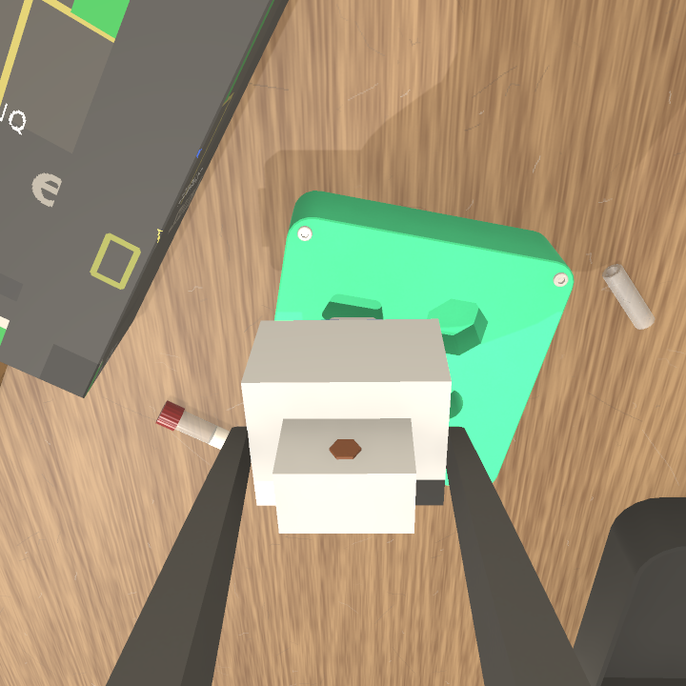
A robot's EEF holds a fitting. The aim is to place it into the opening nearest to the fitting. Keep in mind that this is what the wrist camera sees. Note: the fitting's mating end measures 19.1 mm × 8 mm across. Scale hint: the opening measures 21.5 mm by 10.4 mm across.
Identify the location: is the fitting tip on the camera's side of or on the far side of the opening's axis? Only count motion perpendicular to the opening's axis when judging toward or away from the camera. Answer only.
Camera's side

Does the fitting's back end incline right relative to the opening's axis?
No

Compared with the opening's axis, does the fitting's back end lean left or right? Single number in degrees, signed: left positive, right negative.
2

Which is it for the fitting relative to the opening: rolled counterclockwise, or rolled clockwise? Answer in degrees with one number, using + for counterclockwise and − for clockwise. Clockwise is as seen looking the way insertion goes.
12

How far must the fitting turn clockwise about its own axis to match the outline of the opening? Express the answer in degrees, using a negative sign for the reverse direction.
12
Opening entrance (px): [354, 310]
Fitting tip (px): [352, 328]
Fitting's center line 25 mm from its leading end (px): [351, 371]
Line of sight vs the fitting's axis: 28°
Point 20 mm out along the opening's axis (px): [355, 339]
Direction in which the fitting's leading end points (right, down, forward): [0.03, -0.50, 0.87]
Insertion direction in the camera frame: [0.00, -0.50, 0.87]
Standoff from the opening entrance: 21.2 mm
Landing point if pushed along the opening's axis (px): [352, 298]
